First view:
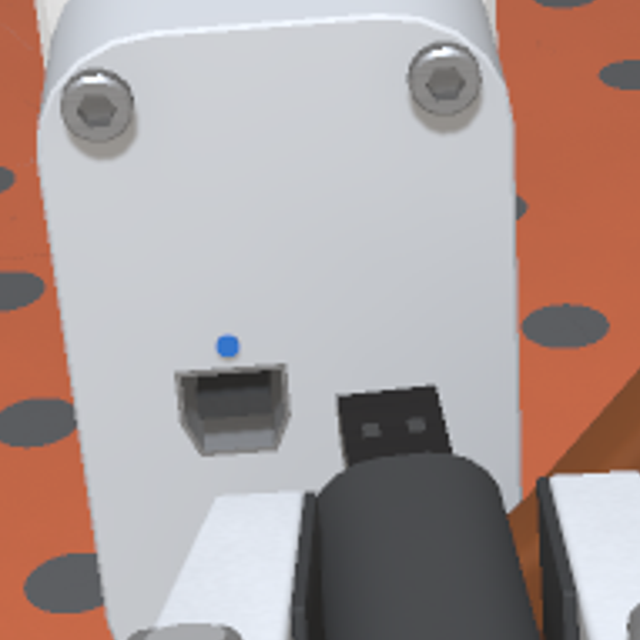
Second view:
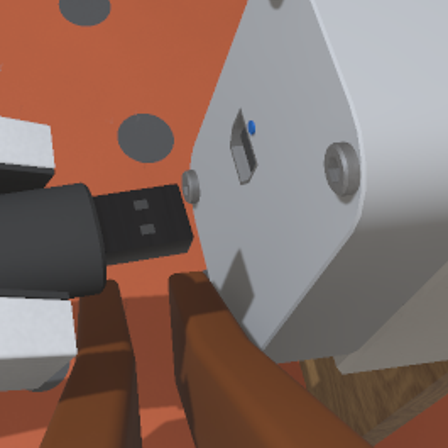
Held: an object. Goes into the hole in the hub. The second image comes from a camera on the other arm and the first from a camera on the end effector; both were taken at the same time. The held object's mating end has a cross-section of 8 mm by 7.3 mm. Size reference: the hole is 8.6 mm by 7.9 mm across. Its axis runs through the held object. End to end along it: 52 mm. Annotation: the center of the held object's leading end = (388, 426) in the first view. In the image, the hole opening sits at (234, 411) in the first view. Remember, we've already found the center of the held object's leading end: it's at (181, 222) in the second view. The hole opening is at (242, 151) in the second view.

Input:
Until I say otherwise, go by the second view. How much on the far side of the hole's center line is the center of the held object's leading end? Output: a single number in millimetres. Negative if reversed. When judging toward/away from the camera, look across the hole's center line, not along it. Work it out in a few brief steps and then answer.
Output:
The second view: tip at (181, 222), hole at (242, 151)
The first view: tip at (388, 426), hole at (234, 411)
Let g be the gap along the axis, d the offset away from the second view's camera, and s the offset downward in the second view
s ≈ 8.9 mm
In the second view it looks 9.0 mm out along the axis: 0.95 g + 0.32 d - 0.01 s = 9.0
In the first view it looks 1.4 mm out along the axis: 0.54 g + 0.78 d + 0.31 s = 1.4
Solving: g = 13.2 mm, d = -10.9 mm
Answer: -10.9

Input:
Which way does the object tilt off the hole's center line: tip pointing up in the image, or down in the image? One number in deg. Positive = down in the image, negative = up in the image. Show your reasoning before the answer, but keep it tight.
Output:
Tip at (181, 222)
20 mm back along its center line: (34, 246)
If it were straight, that would be at (33, 239)
The difference has a component of 7.0 px down in the image
At about 7.84 px/mm, that's 7.0 / 7.84 = 0.9 mm
Its back end leans asin(0.9 / 20) = 3° that way, so its tip points up in the image
Answer: -3
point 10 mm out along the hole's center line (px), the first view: (235, 476)
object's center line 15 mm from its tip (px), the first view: (410, 536)
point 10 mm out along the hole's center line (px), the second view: (176, 157)
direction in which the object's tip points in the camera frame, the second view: [0.98, -0.13, 0.16]
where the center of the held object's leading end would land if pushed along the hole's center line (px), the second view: (276, 212)
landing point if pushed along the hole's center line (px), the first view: (378, 342)
